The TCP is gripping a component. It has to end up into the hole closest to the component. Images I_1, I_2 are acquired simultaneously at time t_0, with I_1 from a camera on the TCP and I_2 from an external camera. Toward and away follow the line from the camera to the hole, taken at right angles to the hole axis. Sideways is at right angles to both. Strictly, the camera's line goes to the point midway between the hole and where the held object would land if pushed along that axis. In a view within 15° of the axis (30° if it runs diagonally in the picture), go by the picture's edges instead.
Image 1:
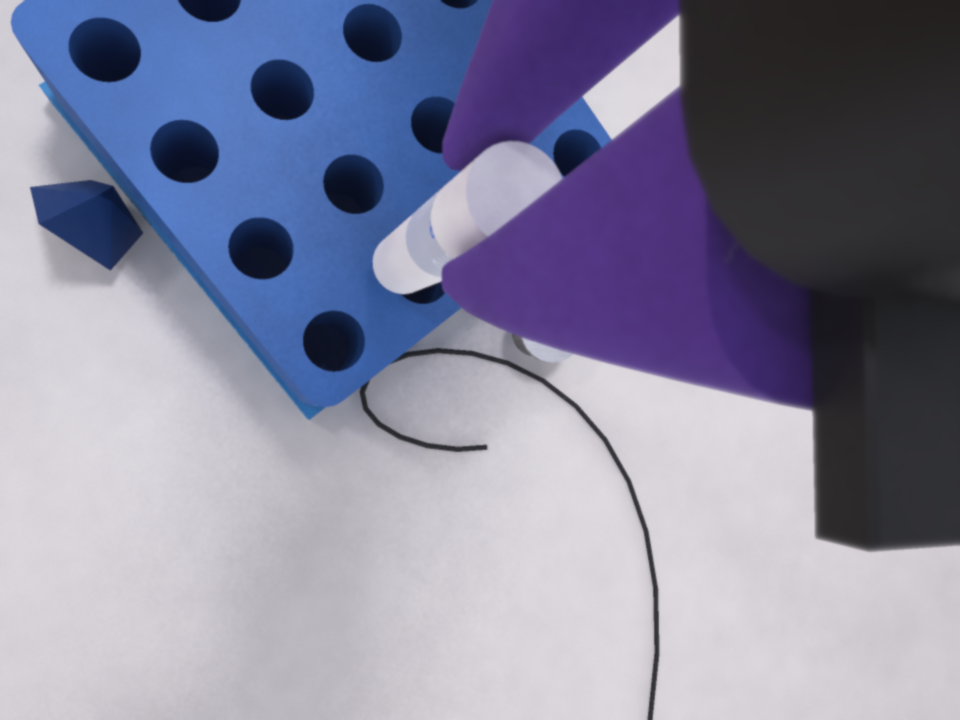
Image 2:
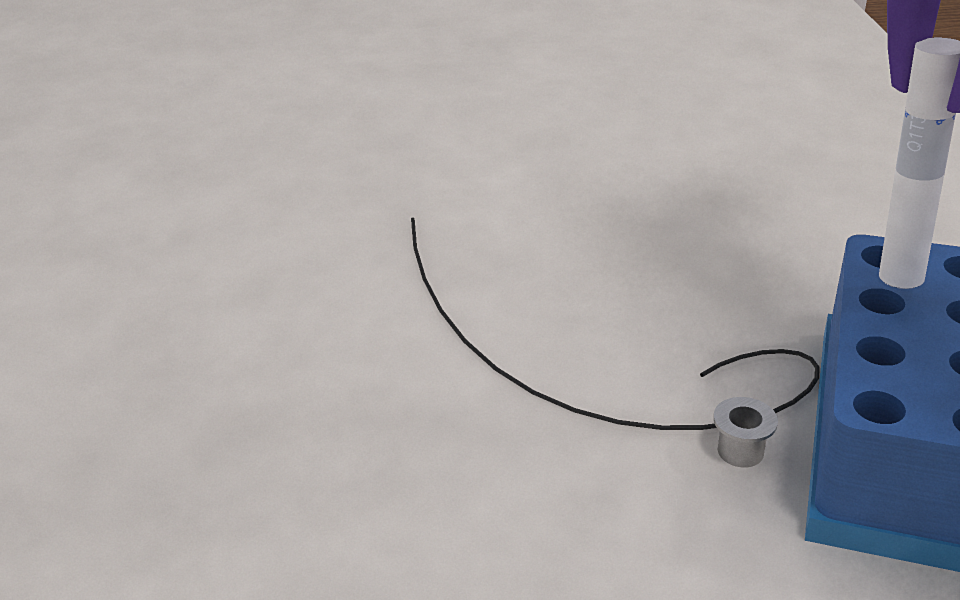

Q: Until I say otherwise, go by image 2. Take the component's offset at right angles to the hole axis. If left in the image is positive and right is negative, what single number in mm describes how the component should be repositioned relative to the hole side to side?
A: +6 mm
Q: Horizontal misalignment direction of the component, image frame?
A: right
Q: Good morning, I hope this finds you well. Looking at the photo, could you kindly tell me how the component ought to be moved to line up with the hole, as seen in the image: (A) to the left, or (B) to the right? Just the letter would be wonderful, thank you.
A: A
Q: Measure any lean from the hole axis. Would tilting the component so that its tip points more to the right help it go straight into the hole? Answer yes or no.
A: no
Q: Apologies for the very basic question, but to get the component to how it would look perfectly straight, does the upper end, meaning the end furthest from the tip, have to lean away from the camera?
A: No
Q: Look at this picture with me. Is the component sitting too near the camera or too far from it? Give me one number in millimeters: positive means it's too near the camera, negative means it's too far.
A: -7 mm
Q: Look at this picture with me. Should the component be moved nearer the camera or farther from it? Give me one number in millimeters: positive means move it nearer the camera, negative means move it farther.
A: +7 mm
